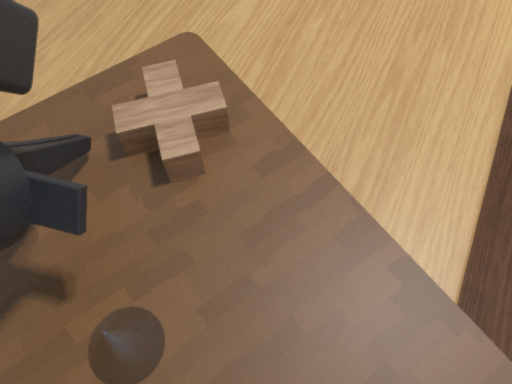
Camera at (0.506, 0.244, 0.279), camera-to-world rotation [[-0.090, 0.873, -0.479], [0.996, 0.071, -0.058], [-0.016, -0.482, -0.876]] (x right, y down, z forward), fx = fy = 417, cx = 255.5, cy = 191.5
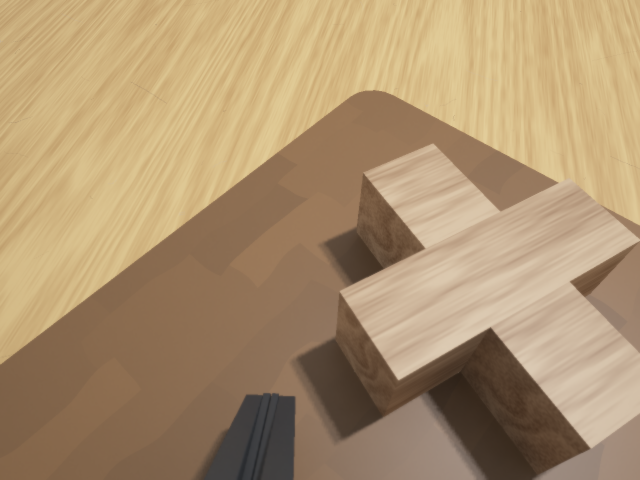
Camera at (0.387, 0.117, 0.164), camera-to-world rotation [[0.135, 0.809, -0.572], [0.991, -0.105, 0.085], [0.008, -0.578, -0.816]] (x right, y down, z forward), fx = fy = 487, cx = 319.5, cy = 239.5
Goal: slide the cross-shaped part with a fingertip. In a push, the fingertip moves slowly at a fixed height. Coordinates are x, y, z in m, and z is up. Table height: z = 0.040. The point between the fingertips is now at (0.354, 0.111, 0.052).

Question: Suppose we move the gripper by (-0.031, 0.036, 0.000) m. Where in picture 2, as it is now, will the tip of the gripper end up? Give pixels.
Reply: (397, 276)

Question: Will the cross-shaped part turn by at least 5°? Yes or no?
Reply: Yes
